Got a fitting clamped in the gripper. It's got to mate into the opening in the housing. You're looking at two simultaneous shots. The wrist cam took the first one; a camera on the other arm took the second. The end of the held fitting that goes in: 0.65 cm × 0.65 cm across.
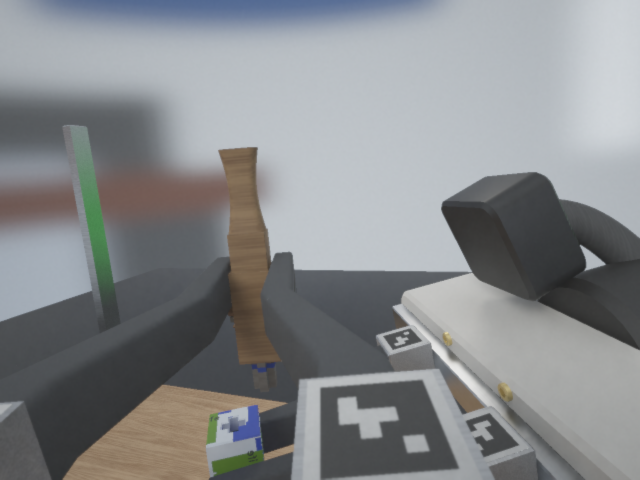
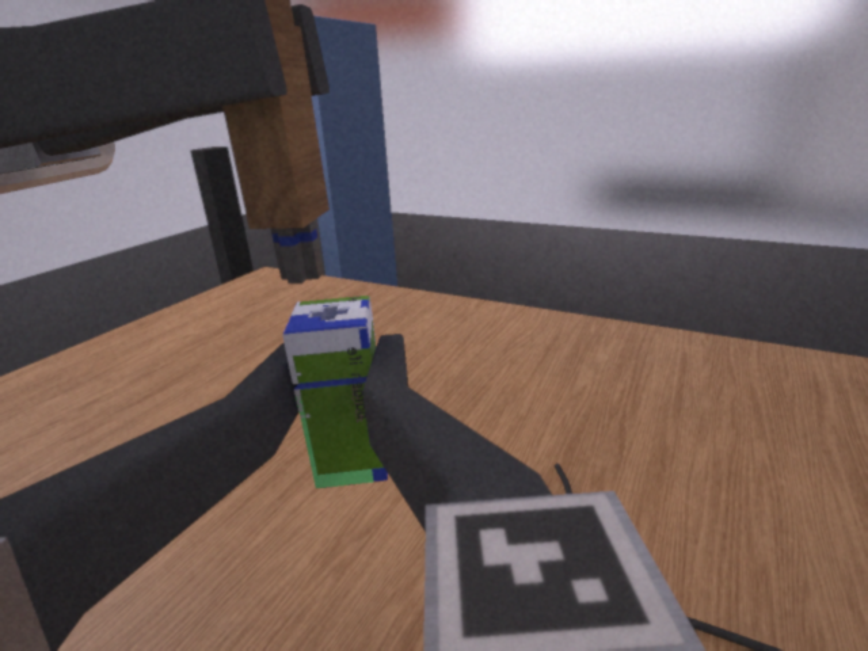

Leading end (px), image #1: x=266, y=385
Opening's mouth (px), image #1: x=233, y=423
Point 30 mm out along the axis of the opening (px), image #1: x=220, y=329
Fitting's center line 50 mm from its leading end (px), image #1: x=246, y=219
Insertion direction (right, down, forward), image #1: [0.08, 0.98, 0.18]
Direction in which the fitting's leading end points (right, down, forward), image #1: [0.08, 0.98, 0.18]
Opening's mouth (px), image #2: x=329, y=312
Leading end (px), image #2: x=302, y=277
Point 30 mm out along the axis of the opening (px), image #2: x=301, y=148
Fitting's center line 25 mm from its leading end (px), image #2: x=271, y=113
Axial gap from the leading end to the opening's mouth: 10.9 mm
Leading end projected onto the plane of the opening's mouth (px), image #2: x=313, y=337
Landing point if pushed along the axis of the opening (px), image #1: x=270, y=418
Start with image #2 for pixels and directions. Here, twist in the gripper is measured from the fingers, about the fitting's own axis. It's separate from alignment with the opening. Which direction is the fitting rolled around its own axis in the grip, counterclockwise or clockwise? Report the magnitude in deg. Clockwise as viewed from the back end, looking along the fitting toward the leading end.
0°
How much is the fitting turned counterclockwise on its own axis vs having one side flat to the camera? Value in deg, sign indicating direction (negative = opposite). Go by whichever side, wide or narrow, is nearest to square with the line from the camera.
-25
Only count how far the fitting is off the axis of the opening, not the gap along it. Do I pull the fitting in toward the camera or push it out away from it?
Push it out away from the camera, 10.3 mm.
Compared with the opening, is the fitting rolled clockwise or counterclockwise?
Clockwise
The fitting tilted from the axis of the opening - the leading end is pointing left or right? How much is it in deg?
0°
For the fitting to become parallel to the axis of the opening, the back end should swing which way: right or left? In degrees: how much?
0°
